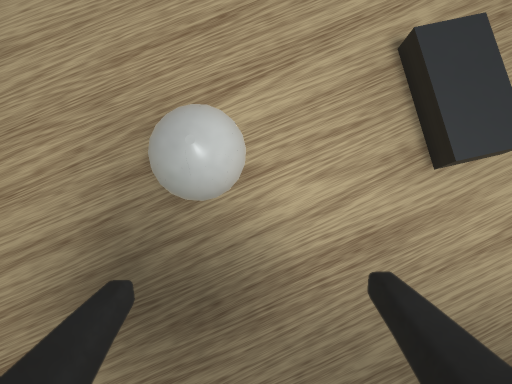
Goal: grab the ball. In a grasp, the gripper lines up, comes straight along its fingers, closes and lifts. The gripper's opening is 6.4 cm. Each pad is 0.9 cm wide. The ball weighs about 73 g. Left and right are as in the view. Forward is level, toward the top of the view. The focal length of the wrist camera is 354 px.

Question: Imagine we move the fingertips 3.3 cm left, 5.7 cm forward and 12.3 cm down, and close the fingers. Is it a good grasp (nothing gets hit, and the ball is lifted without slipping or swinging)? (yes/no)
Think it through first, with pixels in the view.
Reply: Open fingertips: [148, 171] and [248, 168]
Their height above the table: 3.2 cm
Way in: clear.
The fingers overlap it by 2.4 cm from their tips.
Width at the pads: 5.8 cm
Once gripped, the pads press on it about 20° from head-on.
Weight: about 73 g
Center of mass: [198, 153]
The pads can hold that.
Answer: yes

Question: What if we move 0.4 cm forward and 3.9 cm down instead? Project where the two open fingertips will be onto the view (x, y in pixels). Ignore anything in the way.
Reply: [167, 265] and [333, 260]
